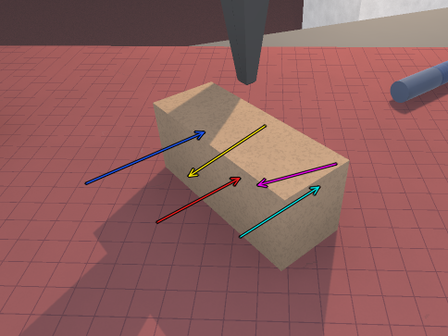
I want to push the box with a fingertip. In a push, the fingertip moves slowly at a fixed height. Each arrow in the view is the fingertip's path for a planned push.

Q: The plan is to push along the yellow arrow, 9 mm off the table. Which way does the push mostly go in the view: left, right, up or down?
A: left

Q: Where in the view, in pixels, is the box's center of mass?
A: (241, 164)

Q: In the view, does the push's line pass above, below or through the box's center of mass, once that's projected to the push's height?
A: Above it

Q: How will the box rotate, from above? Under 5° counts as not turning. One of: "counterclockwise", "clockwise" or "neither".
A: counterclockwise
